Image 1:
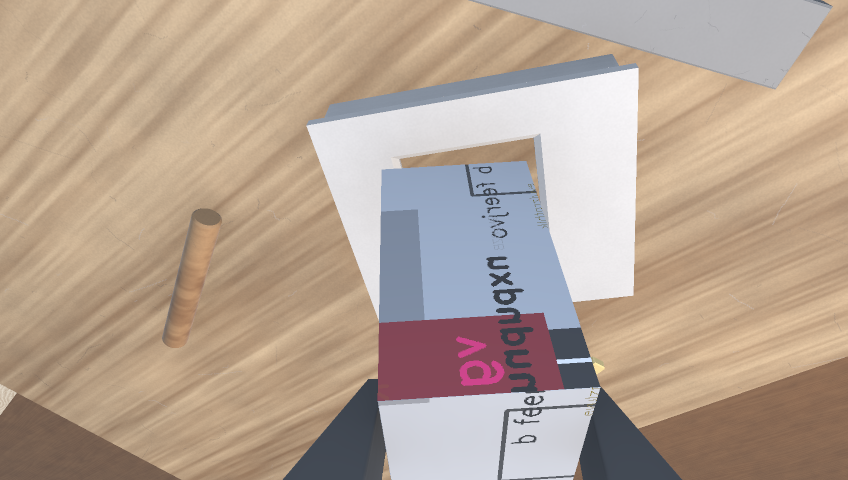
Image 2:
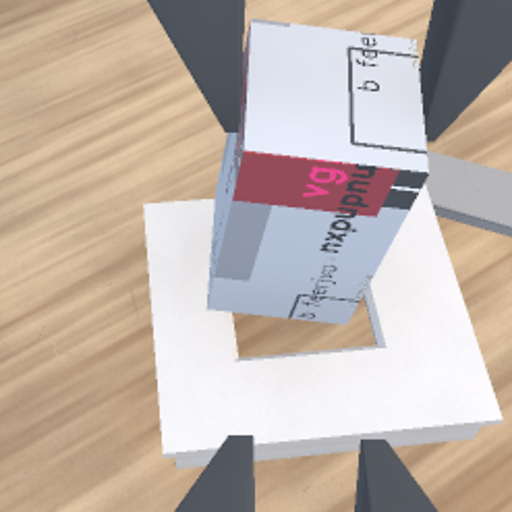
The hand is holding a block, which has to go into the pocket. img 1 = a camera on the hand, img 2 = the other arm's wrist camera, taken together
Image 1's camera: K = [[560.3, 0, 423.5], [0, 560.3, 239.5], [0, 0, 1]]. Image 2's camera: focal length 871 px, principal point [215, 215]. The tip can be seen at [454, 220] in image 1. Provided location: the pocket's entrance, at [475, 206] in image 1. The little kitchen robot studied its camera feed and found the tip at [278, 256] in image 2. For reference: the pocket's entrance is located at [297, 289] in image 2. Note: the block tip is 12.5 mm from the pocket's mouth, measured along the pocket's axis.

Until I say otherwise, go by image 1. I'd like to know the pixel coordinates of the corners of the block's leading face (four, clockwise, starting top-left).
[381, 169], [526, 160], [516, 264], [392, 272]
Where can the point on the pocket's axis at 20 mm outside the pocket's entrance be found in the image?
[476, 244]
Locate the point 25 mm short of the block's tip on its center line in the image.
[462, 277]
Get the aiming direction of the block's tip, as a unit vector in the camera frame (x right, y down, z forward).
[-0.05, -0.66, 0.75]
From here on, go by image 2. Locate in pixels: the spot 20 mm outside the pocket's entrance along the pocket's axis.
[303, 253]
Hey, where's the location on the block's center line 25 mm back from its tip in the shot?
[294, 211]
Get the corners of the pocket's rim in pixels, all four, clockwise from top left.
[222, 239], [349, 229], [378, 342], [238, 355]
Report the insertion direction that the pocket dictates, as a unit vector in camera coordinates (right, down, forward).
[-0.02, 0.60, 0.80]
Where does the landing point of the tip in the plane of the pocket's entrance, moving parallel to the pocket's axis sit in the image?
[275, 278]
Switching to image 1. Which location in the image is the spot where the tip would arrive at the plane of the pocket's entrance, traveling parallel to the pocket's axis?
[454, 198]
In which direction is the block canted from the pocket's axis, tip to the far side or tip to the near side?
near side
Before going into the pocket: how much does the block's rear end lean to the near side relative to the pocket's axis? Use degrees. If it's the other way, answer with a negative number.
-4
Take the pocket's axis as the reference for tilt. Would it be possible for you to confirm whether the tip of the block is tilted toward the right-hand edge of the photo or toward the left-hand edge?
It is tilted toward the left-hand edge.
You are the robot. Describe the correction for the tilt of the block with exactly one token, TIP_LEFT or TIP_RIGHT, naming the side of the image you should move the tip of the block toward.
TIP_RIGHT
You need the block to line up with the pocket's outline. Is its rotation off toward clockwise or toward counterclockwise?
It's off toward clockwise.
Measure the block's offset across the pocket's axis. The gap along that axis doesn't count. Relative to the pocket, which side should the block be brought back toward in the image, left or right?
Right
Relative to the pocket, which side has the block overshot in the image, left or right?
Left
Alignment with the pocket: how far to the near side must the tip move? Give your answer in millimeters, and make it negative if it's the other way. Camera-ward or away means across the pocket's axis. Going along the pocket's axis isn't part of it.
-3.5
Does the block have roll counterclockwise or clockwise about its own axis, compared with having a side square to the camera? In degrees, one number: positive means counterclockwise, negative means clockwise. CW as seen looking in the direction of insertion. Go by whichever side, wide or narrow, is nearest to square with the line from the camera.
-6
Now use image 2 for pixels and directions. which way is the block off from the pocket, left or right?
left
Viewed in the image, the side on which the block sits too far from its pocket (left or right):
Left
